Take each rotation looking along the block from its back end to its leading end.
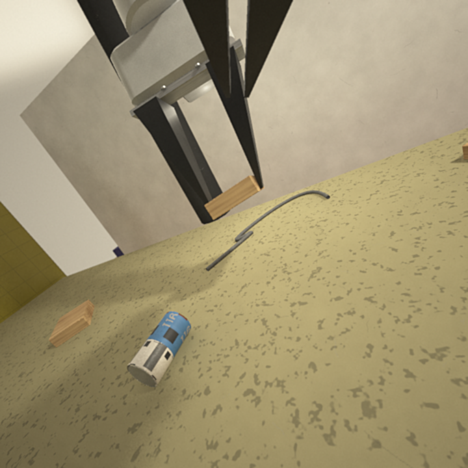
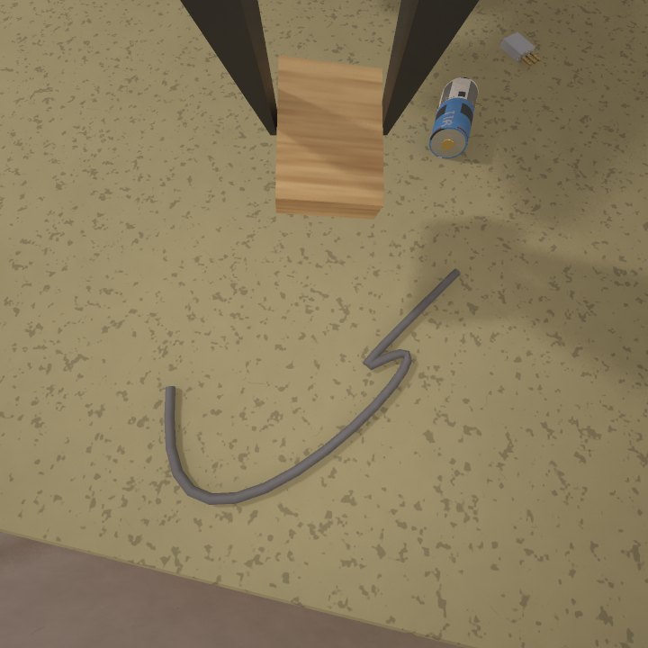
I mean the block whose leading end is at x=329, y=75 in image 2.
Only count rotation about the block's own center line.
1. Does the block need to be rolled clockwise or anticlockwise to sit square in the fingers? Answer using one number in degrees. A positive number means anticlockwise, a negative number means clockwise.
8
